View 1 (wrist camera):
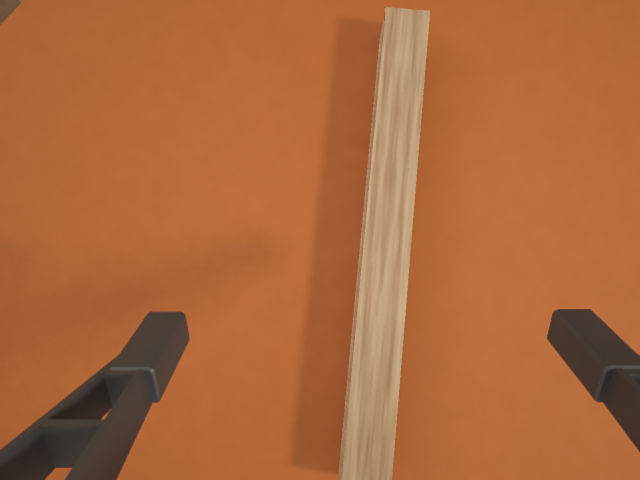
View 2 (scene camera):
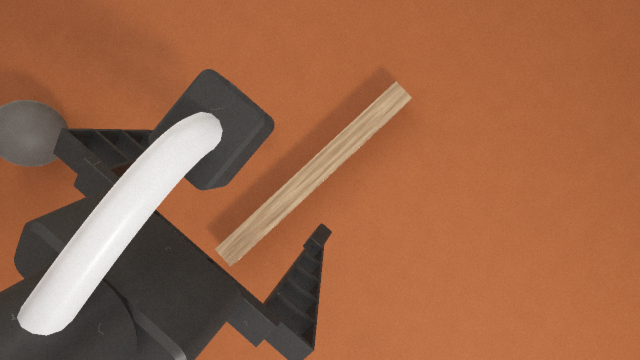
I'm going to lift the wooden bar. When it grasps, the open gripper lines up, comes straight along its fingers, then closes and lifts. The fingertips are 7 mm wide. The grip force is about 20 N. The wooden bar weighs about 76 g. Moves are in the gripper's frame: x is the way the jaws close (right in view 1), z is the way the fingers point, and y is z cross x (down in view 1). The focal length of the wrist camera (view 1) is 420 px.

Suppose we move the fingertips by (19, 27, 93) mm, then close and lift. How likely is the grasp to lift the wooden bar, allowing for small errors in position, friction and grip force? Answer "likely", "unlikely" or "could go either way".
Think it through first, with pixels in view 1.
Open fingertips: (290, 263) and (486, 261)
Their height above the table: 8 mm
Way in: clear.
The fingers overlap it by 23 mm from their tips.
Width at the pads: 22 mm
Once gripped, the pads press on it about 5° from head-on.
Weight: about 76 g
Center of mass: (384, 243)
The pads can hold that.
Answer: likely

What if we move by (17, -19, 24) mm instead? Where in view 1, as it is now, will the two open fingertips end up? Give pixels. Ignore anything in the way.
(260, 227) and (581, 224)

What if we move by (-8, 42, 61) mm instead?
(224, 326) and (443, 325)

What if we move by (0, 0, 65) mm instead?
(235, 234) and (472, 232)

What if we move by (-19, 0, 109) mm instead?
(216, 201) and (407, 199)

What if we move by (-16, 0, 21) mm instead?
(157, 288) and (463, 286)

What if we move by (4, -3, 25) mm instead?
(224, 273) and (526, 270)

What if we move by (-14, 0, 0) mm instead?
(139, 326) and (497, 324)
